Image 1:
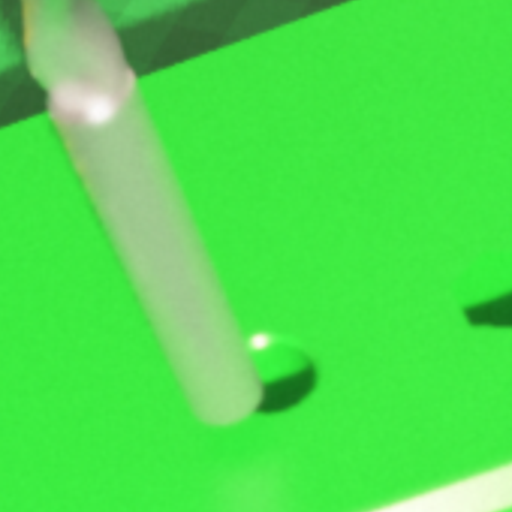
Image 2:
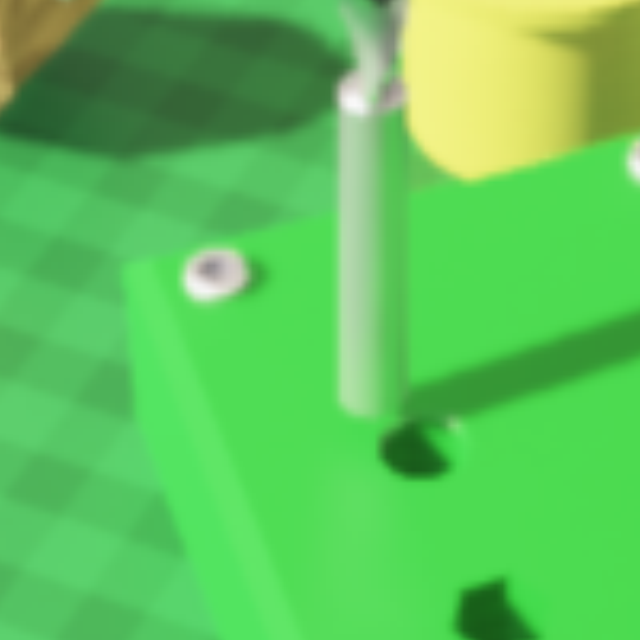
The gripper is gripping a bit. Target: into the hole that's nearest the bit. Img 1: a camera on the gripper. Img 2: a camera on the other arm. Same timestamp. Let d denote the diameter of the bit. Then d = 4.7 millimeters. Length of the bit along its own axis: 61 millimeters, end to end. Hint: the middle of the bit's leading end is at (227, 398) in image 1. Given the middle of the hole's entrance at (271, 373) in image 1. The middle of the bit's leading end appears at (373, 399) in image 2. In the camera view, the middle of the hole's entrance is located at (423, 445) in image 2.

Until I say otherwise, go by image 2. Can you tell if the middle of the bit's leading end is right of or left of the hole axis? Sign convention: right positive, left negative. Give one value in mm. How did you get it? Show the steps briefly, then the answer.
Bottom at (373, 399), hole at (423, 445)
Gap along the axis ≈ 2.3 mm
Pushed straight in, it lands at (374, 422)
Its miss has a component of 48.3 px left
Scale that way ≈ 14.47 px/mm
Offset = 48.3 / 14.47 = 3.3 mm
Answer: -3.3
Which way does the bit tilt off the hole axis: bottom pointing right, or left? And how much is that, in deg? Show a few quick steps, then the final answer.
Bottom at (373, 399)
30 mm back along its center line: (374, 52)
If it were straight, that would be at (364, 82)
The difference has a component of 10.4 px right
At about 15.74 px/mm, that's 10.4 / 15.74 = 0.7 mm
Its rear end leans asin(0.7 / 30) = 1° that way, so its bottom points left
Answer: Left, 1°
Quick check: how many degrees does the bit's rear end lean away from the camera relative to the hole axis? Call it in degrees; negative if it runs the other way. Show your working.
Bottom at (373, 399)
30 mm back along its center line: (374, 52)
If it were straight, that would be at (364, 82)
The difference has a component of 30.7 px away from the camera
At about 10.47 px/mm, that's 30.7 / 10.47 = 2.9 mm
Its rear end leans asin(2.9 / 30) = 6° that way, so its bottom points toward the camera
Answer: 6
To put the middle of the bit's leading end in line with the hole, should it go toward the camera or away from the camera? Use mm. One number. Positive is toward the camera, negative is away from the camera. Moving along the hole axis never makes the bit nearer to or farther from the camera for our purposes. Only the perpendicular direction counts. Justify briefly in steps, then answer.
Image 2: bottom at (373, 399), hole at (423, 445)
Image 1: bottom at (227, 398), hole at (271, 373)
Let g be the gap along the axis, d the offset away from image 2's camera, and s the offset to the right in image 2
s ≈ -3.3 mm
In image 2 it looks 3.3 mm out along the axis: 0.66 g + 0.75 d + 0.01 s = 3.3
In image 1 it looks -3.0 mm across the axis (right is positive): -0.98 d + 0.18 s = -3.0
Solving: g = 2.3 mm, d = 2.5 mm
Answer: 2.5
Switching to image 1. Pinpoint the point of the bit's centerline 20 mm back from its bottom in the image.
(130, 181)
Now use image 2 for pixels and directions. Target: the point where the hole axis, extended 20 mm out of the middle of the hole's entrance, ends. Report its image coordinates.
(420, 243)
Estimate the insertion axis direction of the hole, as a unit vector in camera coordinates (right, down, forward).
[-0.08, 0.78, 0.62]
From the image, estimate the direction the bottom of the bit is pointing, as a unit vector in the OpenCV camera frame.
[-0.09, 0.84, 0.54]
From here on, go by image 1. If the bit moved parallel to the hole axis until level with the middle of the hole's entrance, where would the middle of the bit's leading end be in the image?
(233, 420)
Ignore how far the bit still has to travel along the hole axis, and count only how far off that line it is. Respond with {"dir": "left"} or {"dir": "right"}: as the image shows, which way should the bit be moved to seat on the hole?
{"dir": "right"}
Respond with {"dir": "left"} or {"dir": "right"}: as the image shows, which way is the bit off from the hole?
{"dir": "left"}
